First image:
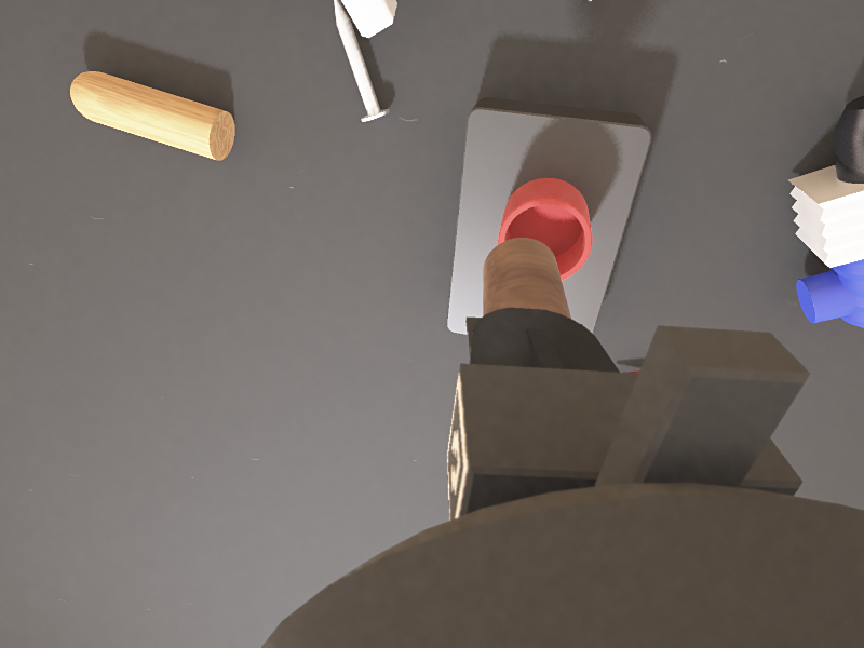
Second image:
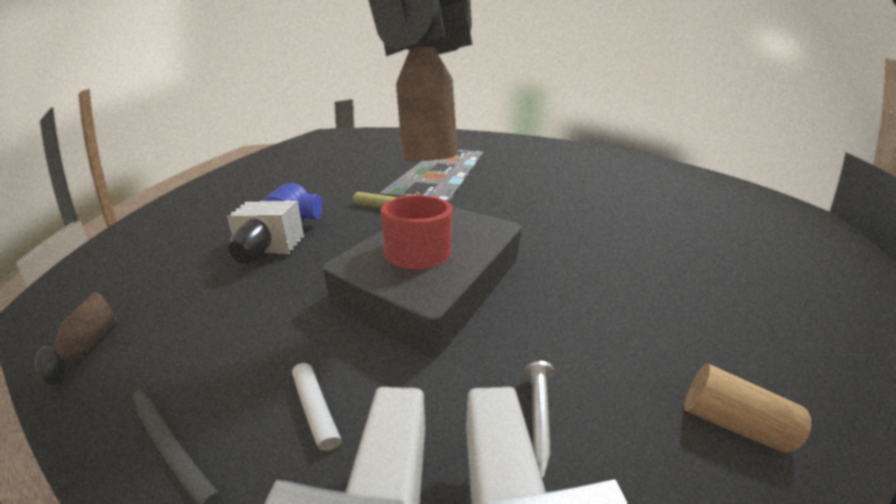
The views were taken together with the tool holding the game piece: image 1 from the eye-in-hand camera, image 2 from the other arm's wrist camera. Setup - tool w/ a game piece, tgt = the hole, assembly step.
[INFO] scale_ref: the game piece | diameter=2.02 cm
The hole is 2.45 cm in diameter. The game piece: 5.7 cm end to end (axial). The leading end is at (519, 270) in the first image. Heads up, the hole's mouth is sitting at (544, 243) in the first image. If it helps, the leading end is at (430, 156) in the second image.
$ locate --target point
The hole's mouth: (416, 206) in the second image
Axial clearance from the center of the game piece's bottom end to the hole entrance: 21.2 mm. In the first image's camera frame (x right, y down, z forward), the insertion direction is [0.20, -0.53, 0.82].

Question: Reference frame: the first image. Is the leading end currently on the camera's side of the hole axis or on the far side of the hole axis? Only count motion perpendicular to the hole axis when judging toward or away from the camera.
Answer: camera's side
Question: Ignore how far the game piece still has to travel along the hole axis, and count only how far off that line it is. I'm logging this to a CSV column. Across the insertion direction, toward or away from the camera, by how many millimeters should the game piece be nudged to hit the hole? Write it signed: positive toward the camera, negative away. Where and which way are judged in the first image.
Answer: -1
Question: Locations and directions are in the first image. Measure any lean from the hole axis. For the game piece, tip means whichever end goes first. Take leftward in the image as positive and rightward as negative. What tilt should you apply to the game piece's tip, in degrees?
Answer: -6.8°
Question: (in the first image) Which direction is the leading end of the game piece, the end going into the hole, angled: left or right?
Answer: left
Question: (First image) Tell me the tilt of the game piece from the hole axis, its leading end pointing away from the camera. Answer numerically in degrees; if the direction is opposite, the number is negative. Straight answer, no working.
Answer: -2.0
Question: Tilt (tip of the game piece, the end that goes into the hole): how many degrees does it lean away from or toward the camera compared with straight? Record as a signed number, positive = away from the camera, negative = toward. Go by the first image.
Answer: -2.0°
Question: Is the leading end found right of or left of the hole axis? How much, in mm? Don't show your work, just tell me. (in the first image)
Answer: left, 6 mm
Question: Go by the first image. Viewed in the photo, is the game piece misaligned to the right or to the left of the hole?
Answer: Left
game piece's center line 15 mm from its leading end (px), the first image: (523, 299)
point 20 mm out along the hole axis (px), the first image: (542, 272)
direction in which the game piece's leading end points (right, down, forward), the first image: [0.08, -0.57, 0.82]
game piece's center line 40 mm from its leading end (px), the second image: (421, 48)
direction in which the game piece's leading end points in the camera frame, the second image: [0.07, 0.90, 0.42]
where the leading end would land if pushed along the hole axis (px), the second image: (429, 210)
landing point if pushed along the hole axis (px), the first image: (523, 239)
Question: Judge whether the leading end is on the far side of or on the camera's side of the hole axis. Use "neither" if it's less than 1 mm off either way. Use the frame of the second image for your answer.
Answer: camera's side
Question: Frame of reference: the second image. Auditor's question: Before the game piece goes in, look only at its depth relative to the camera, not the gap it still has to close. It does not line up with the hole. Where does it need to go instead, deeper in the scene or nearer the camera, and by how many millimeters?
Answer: Deeper in the scene, 4 mm
